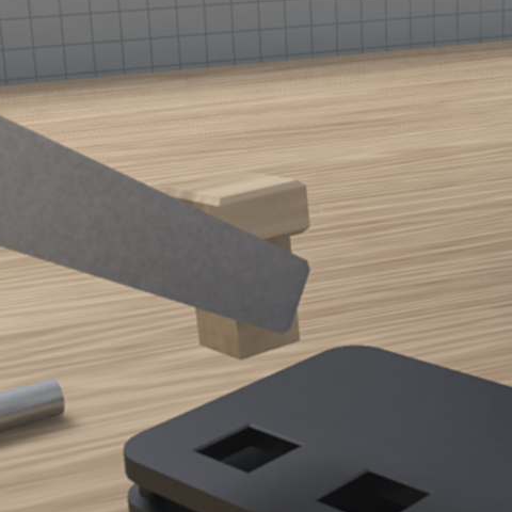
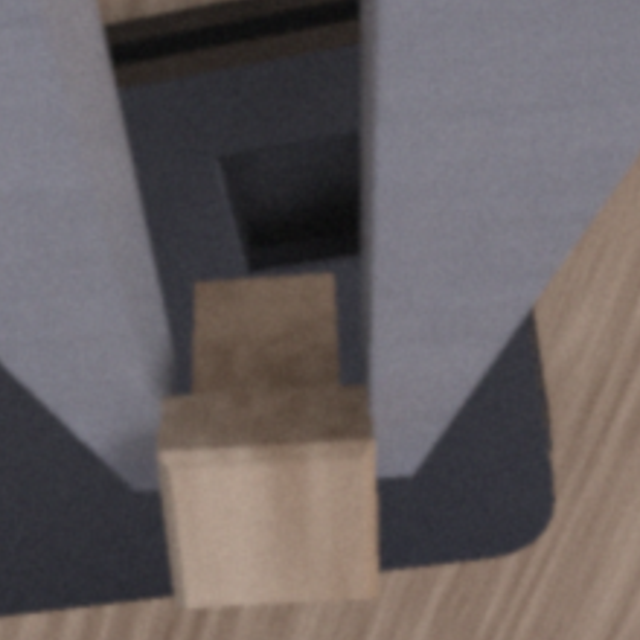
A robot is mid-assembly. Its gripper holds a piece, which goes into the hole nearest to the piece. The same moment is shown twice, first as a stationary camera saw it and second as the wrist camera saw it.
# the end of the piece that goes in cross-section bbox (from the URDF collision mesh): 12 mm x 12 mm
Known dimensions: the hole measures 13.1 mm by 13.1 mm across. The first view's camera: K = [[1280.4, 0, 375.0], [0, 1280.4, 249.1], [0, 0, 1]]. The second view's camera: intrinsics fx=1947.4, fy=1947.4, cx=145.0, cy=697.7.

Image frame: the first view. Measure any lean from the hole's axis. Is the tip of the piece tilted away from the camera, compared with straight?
No
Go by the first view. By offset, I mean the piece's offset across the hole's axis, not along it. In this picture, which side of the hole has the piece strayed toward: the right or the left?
It has strayed toward the right.
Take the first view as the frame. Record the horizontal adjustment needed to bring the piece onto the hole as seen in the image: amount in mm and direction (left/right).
1 mm left
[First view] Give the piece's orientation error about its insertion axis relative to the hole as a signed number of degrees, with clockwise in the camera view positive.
9°
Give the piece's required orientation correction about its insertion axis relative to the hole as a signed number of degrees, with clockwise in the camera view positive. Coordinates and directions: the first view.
-9°
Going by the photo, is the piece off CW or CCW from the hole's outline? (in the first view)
It's off 9° CW.
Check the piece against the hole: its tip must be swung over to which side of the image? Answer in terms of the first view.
Left
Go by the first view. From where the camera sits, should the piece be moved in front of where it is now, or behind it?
behind
